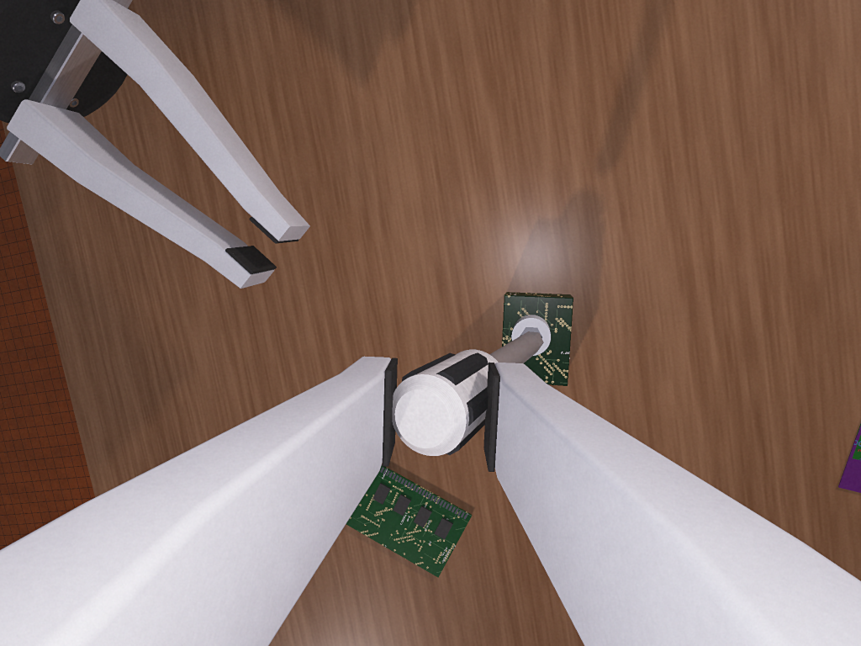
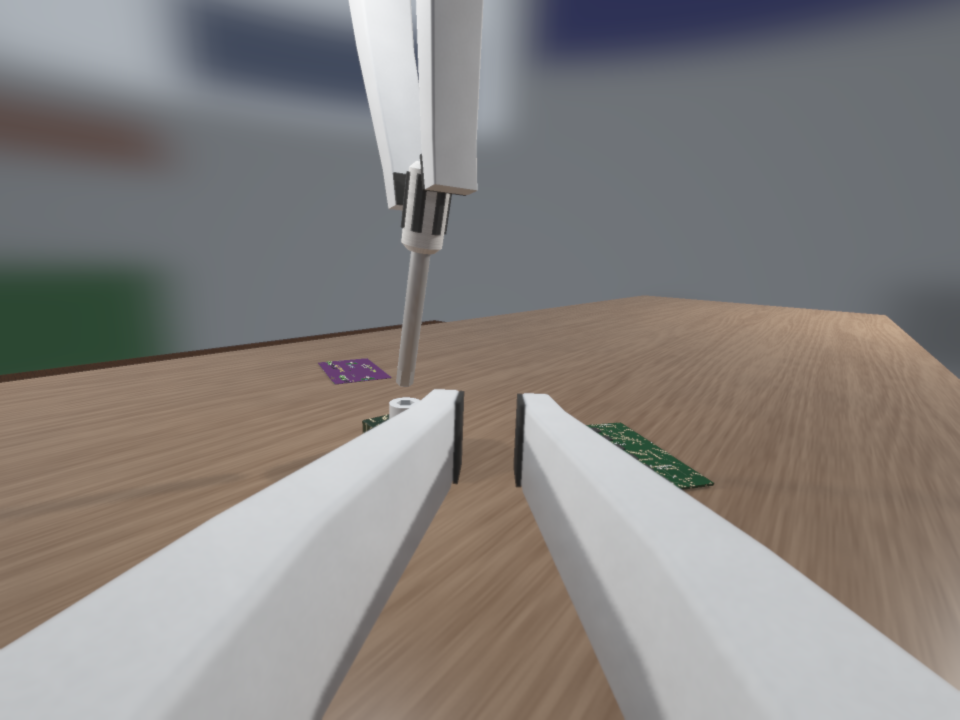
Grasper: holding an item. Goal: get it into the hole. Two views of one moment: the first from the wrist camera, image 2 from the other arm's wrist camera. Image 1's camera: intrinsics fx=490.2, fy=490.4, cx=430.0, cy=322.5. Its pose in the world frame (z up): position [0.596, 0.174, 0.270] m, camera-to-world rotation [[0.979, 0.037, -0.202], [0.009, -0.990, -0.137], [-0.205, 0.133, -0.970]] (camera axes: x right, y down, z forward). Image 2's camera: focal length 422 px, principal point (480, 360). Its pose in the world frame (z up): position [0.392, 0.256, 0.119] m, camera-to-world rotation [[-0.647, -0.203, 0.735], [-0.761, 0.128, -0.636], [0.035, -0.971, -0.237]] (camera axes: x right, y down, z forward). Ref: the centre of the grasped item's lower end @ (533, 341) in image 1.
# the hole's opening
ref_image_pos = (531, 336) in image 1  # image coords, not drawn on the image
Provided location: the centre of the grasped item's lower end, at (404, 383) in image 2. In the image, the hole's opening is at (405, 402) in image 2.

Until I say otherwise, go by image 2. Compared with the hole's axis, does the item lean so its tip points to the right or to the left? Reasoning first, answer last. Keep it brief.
Tip at (404, 383)
50 mm back along its center line: (414, 300)
If it were straight, that would be at (403, 296)
The difference has a component of 10.8 px to the right
At about 1.88 px/mm, that's 10.8 / 1.88 = 5.7 mm
Its rear end leans asin(5.7 / 50) = 7° that way, so its tip points to the left
Final answer: Left
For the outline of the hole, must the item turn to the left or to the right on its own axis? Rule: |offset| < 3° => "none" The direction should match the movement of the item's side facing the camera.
none
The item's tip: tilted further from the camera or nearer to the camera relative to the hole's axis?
Further
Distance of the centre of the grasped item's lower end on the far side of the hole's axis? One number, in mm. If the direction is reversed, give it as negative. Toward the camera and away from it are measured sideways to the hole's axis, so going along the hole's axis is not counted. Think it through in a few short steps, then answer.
Tip at (404, 383), hole at (405, 402)
Gap along the axis ≈ 11.2 mm
Pushed straight in, it lands at (404, 402)
Its miss has a component of 0.5 px further from the camera
Scale that way ≈ 0.58 px/mm
Offset = 0.5 / 0.58 = 0.9 mm
Final answer: 0.9
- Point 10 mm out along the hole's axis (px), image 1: (531, 340)
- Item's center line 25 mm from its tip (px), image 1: (519, 350)
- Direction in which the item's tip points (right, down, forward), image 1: [0.42, -0.13, 0.90]
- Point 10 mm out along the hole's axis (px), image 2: (405, 386)
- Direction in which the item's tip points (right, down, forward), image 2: [-0.18, 0.90, 0.39]
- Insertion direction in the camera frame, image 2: [-0.04, 0.97, 0.24]
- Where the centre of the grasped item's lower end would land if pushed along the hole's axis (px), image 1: (533, 337)
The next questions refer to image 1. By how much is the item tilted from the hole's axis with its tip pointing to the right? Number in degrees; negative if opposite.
13
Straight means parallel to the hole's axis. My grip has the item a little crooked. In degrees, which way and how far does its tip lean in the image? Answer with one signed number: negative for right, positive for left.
-13°
